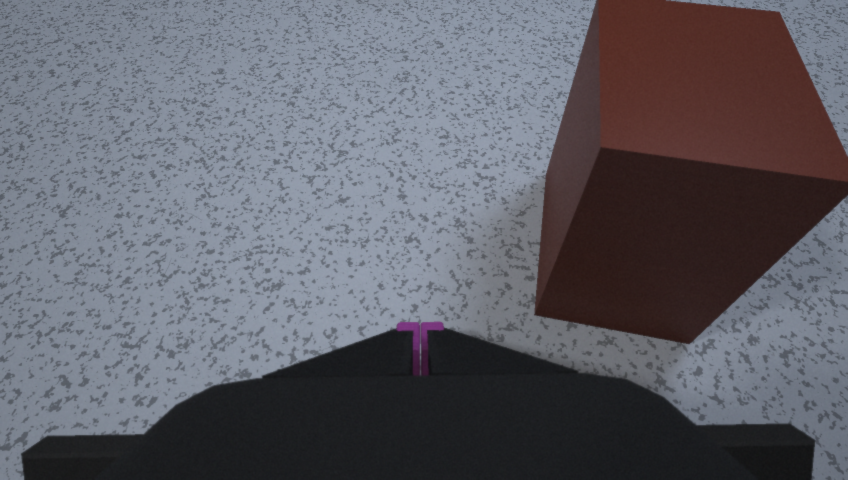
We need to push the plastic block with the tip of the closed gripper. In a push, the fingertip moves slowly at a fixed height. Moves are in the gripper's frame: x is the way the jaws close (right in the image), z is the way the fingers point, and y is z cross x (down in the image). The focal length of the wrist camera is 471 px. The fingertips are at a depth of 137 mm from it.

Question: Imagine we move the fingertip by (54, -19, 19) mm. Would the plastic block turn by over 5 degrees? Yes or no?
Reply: Yes

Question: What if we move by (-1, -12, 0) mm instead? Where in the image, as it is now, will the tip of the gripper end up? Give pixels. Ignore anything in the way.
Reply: (415, 309)

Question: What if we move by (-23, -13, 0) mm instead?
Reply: (339, 305)

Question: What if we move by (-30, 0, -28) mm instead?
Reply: (290, 392)

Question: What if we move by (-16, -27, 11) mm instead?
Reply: (366, 250)
